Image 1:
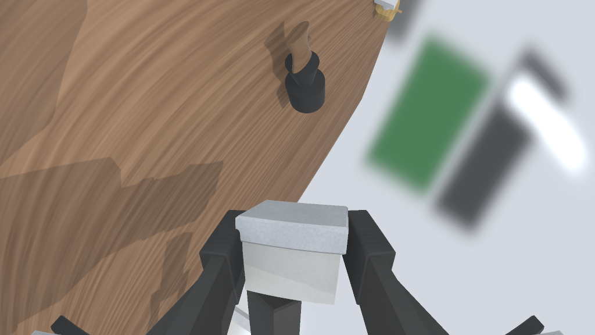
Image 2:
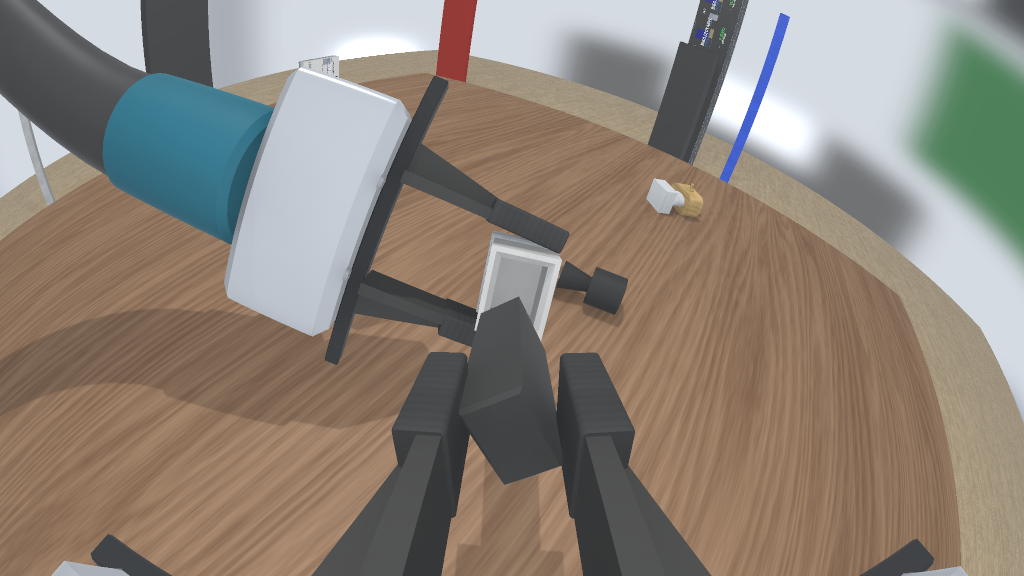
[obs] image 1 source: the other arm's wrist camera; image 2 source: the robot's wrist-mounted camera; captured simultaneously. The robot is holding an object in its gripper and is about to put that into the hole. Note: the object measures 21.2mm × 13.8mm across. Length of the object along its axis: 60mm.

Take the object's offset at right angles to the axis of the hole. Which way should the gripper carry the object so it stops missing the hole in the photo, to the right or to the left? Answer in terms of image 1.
It should carry it to the right.
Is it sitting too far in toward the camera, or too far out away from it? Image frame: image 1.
Too far out away from it
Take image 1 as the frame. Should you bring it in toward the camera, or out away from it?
In toward the camera
